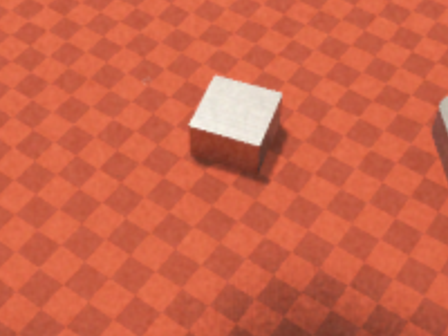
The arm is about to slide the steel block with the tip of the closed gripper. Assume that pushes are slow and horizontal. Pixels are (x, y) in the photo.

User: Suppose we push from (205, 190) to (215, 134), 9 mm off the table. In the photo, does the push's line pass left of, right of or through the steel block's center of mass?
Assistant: Left of it

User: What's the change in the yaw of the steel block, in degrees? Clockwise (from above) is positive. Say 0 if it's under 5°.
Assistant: 11
